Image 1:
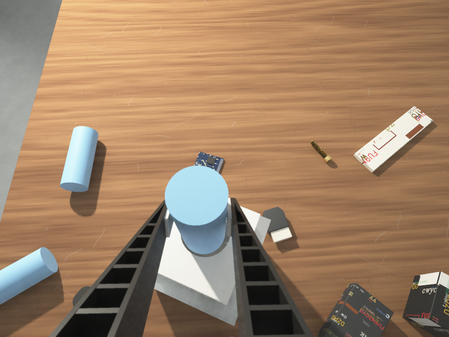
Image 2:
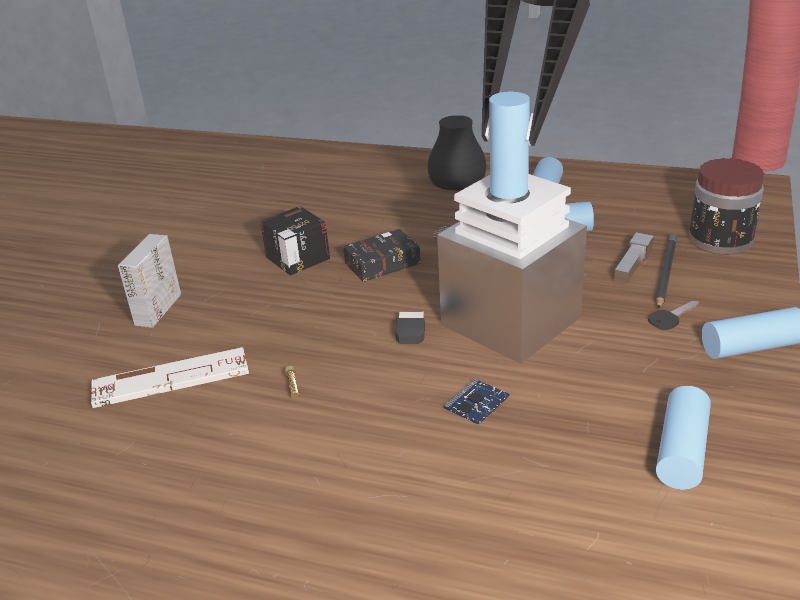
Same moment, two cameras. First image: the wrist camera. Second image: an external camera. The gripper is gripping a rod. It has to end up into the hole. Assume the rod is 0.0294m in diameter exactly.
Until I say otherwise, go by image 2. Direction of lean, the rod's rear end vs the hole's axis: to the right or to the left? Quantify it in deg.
0 deg

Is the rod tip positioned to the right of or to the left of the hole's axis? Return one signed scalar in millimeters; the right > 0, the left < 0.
1.3

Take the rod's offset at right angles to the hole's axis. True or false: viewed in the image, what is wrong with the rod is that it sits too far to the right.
True
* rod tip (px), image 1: (203, 232)
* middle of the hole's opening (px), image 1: (205, 231)
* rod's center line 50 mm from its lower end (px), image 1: (199, 210)
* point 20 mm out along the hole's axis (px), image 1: (204, 223)
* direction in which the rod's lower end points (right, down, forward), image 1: [-0.01, 0.44, 0.90]
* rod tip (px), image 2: (509, 190)
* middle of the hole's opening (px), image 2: (507, 193)
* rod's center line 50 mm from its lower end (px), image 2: (509, 130)
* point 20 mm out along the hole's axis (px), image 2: (507, 169)
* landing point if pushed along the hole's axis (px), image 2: (508, 192)
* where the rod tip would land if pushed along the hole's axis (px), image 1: (204, 233)

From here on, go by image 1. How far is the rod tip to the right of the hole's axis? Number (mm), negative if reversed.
-1.0

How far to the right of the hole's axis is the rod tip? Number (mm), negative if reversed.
-1.0
